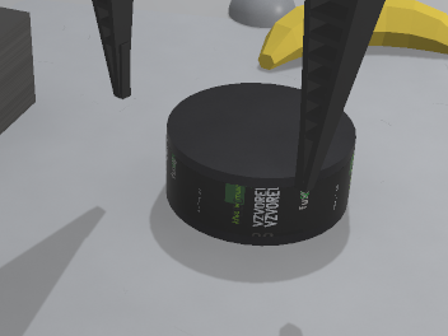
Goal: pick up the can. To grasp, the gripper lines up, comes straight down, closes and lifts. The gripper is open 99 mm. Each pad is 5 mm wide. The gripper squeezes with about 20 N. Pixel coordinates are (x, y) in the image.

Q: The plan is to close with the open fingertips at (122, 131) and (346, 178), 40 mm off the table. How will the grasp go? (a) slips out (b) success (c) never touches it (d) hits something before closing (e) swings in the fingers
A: c
